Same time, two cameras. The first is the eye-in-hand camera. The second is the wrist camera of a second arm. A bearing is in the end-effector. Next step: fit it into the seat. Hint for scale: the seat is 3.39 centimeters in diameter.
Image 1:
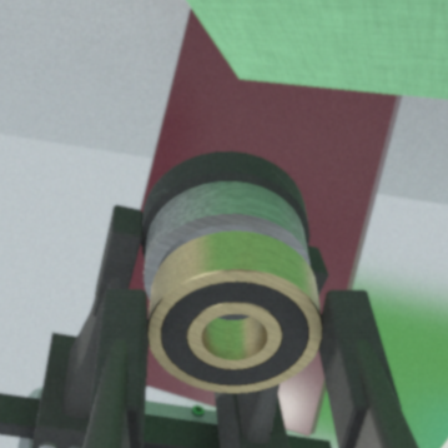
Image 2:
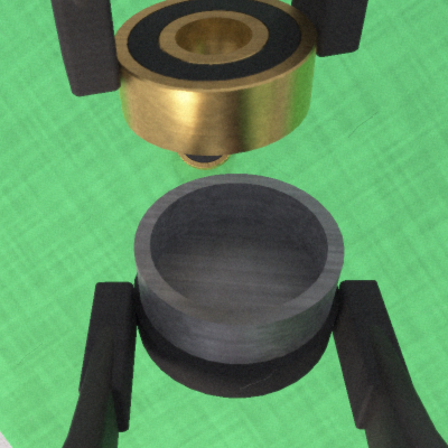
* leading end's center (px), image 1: [233, 298]
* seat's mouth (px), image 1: [227, 281]
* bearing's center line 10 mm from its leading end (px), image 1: [234, 333]
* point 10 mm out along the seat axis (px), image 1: [228, 310]
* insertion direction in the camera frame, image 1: [0.00, -0.73, 0.68]
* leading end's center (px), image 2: [215, 98]
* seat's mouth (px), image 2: [238, 241]
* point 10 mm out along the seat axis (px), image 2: [240, 201]
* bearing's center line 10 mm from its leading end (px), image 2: [213, 42]
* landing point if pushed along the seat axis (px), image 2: [214, 191]
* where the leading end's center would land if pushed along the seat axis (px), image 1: [229, 231]
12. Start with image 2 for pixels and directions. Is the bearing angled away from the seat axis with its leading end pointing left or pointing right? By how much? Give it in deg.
right, 2.4°
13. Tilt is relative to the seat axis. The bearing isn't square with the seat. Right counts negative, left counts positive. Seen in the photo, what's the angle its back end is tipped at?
2.4°
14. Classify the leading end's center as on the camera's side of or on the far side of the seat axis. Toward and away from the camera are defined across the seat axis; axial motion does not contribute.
far side
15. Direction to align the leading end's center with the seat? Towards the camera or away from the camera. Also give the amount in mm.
towards, 14.0 mm
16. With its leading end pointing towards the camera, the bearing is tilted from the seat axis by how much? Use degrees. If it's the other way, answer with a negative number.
1.4
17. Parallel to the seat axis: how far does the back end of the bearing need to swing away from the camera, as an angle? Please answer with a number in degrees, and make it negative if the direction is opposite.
-1.4
